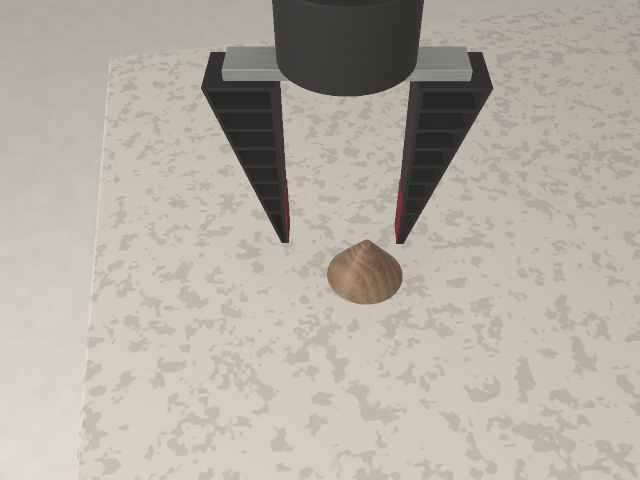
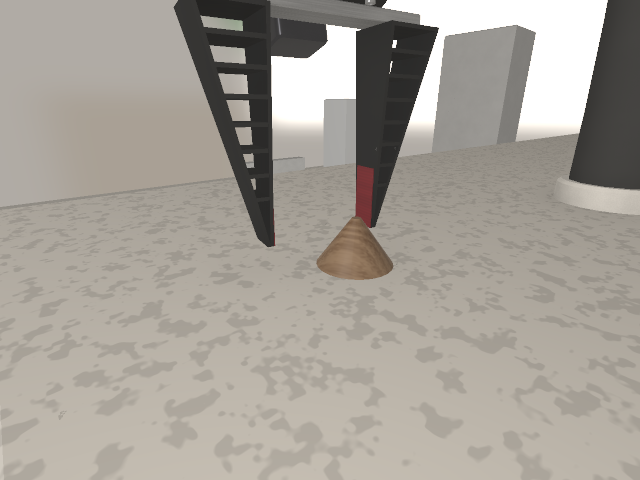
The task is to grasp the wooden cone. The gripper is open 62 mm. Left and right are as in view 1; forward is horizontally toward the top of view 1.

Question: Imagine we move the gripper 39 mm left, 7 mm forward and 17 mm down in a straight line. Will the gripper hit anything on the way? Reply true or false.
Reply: true
